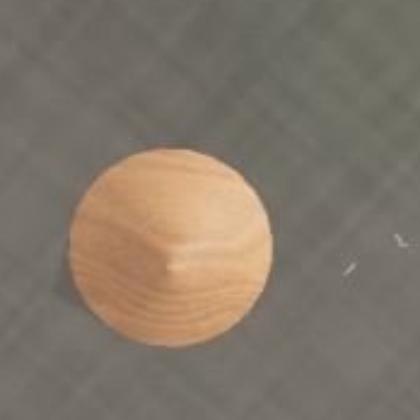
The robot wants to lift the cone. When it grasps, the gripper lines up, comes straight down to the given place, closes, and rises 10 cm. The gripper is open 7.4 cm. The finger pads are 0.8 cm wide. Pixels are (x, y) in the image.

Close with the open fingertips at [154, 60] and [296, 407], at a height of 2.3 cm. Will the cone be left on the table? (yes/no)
yes
